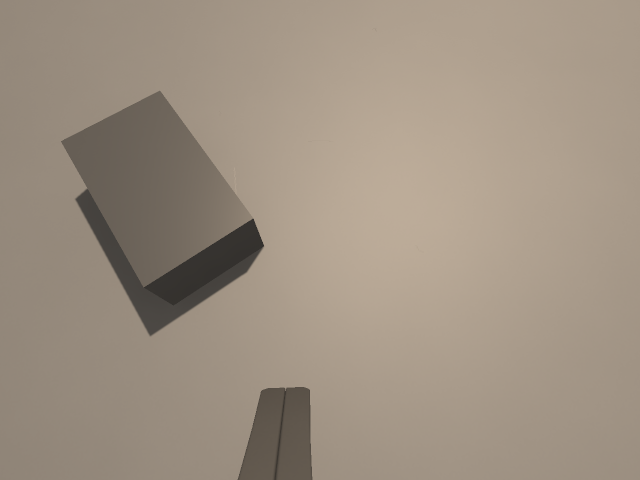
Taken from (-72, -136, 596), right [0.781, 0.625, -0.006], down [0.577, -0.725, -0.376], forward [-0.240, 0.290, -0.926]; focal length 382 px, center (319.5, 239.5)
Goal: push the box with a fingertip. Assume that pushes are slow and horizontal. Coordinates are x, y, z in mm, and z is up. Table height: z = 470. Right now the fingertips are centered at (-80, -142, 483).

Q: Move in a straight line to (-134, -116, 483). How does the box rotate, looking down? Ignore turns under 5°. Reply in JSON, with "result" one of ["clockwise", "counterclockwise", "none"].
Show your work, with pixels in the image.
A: The push goes from (286, 393) to (212, 217).
In the image, it goes mostly up.
The center of mass is at (166, 195).
The push's line passes right of the center of mass.
Pushing up, right of the center of mass, turns it counterclockwise.
Answer: {"result": "counterclockwise"}
